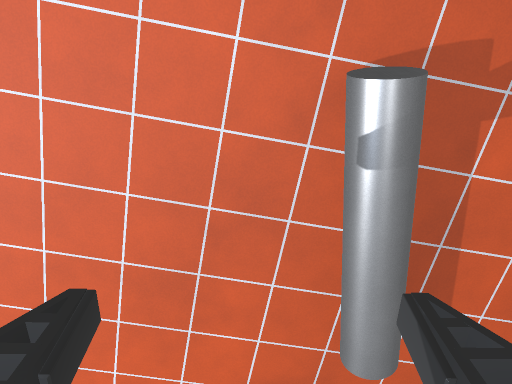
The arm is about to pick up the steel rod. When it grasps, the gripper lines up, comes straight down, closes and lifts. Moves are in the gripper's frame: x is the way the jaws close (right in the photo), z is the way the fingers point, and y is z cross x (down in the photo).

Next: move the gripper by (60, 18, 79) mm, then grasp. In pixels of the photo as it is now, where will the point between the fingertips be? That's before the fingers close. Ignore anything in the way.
(382, 224)

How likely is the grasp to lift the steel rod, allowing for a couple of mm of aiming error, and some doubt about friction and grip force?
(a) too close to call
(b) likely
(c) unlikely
b

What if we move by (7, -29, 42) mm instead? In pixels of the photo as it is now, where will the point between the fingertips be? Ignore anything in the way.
(272, 150)

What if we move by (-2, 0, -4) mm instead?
(243, 315)

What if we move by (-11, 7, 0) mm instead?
(209, 327)

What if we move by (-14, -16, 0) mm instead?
(195, 255)

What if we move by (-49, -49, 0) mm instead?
(22, 120)

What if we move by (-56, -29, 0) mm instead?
(13, 206)

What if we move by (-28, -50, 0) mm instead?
(123, 117)
